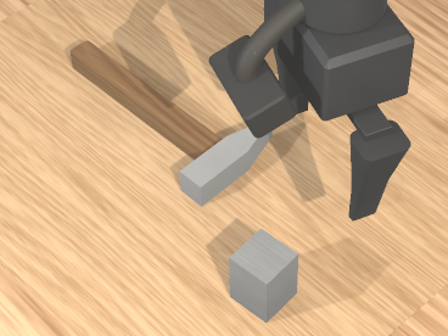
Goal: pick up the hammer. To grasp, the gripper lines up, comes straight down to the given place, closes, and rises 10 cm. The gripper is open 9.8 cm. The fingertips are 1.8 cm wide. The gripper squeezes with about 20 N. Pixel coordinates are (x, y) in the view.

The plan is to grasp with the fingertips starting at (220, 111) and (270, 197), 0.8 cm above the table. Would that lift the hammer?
Yes.
